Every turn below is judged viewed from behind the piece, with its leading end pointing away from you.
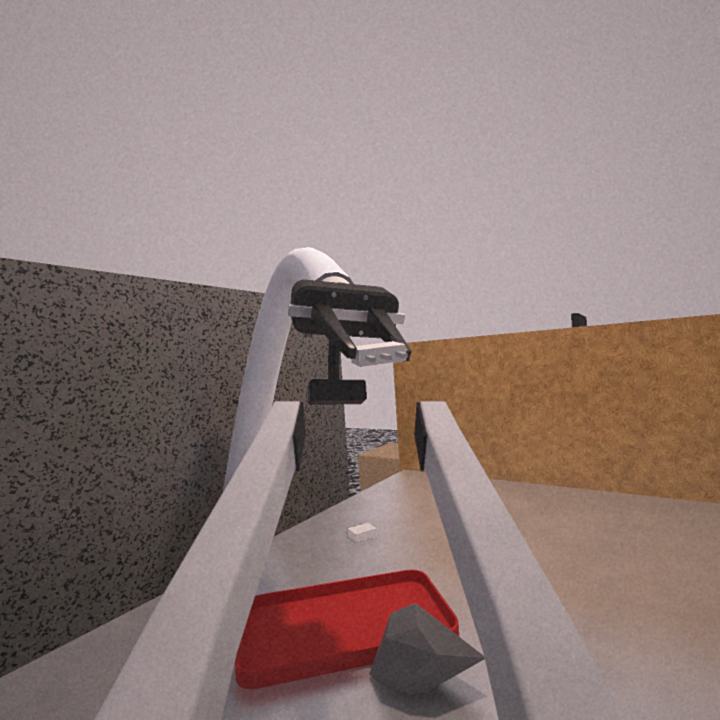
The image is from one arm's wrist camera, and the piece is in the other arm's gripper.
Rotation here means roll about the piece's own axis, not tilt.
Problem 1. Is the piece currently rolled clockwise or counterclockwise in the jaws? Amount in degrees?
10° clockwise
